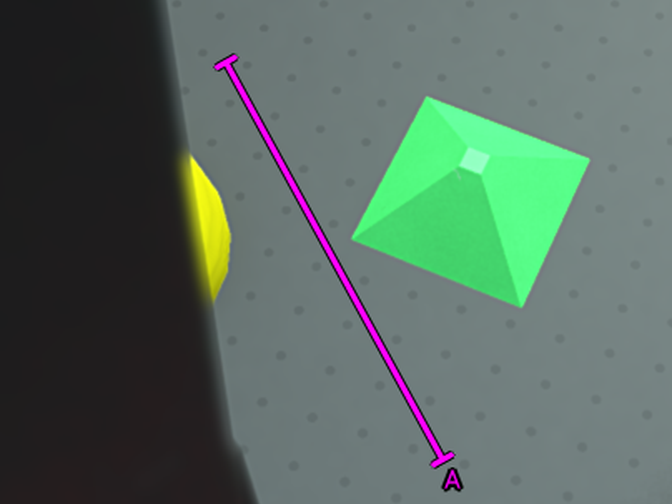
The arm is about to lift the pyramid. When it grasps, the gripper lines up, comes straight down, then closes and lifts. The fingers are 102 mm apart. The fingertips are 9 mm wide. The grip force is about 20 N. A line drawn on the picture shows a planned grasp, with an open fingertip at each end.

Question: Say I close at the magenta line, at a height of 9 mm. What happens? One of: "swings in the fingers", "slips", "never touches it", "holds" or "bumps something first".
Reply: never touches it
